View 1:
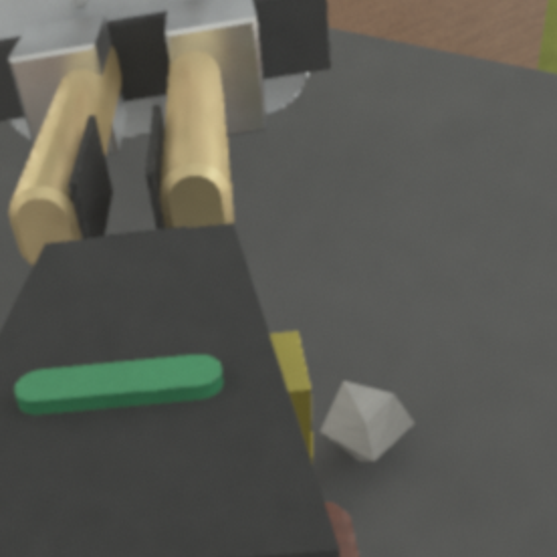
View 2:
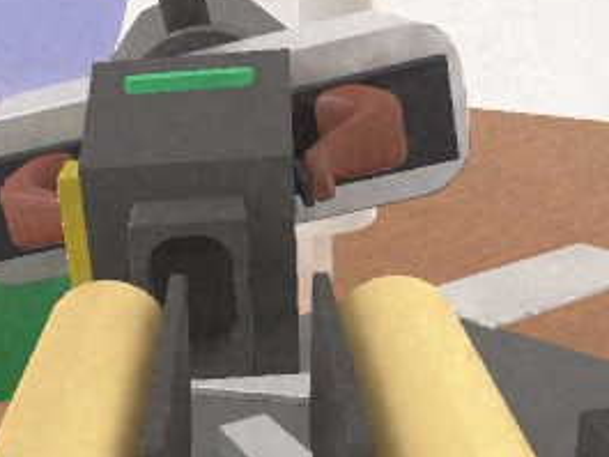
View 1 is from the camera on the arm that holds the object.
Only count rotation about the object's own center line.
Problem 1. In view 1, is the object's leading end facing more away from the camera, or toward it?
away
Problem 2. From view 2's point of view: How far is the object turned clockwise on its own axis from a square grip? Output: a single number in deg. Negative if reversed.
9
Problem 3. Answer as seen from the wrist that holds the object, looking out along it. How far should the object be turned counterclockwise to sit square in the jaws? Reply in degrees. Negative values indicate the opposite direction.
-9
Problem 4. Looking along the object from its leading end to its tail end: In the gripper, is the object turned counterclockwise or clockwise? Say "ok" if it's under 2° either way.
clockwise
